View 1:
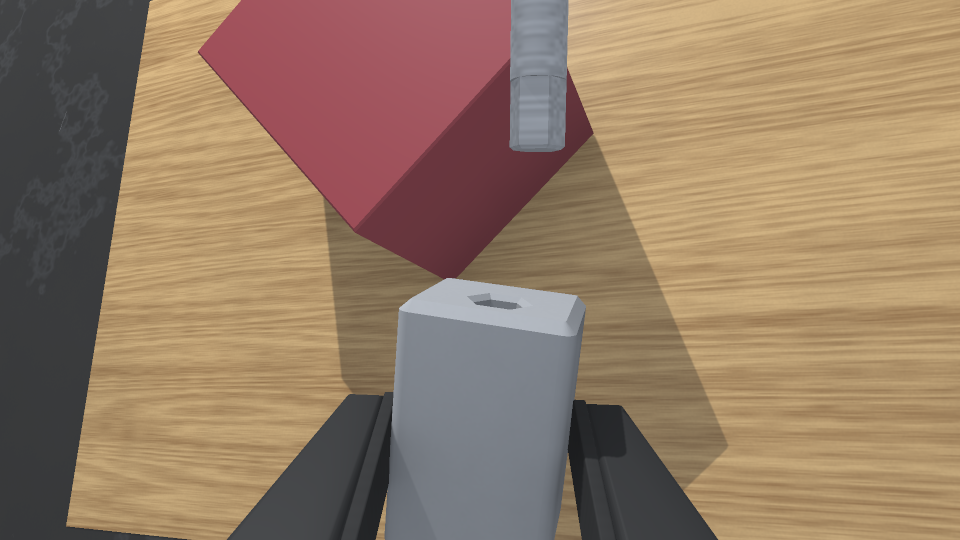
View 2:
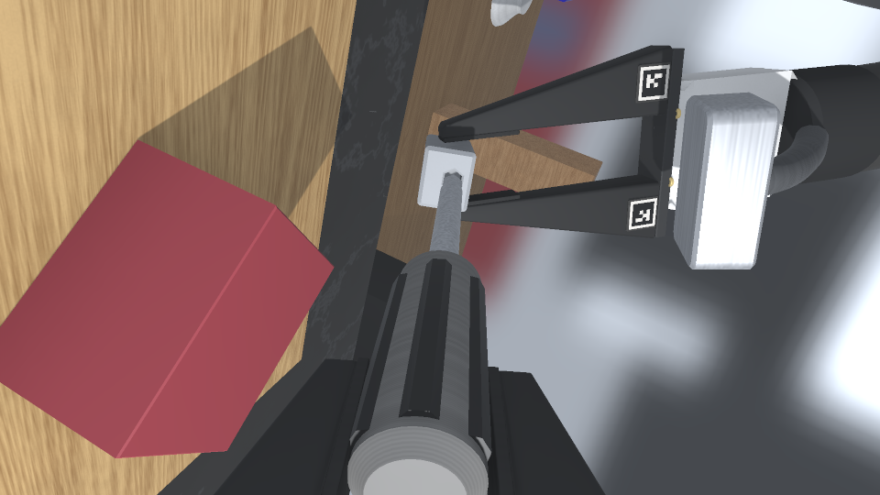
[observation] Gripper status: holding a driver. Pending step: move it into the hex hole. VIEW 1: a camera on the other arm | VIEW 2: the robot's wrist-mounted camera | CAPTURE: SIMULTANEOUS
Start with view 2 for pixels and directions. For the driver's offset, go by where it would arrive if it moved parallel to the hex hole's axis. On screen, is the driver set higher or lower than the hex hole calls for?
higher

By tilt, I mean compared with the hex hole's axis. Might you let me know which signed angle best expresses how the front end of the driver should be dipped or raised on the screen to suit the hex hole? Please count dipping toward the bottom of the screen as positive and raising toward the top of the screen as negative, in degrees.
+5°

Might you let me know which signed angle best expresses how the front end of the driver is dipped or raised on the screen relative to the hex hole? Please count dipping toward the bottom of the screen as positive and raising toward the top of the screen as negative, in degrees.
-5°

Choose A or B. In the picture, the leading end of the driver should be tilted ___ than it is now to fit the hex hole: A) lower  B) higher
A

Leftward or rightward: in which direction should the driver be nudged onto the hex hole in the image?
Rightward

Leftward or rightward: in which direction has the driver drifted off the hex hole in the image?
Leftward

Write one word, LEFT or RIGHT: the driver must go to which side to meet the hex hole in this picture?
RIGHT

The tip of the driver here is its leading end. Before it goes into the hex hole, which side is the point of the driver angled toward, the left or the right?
It's angled toward the right.
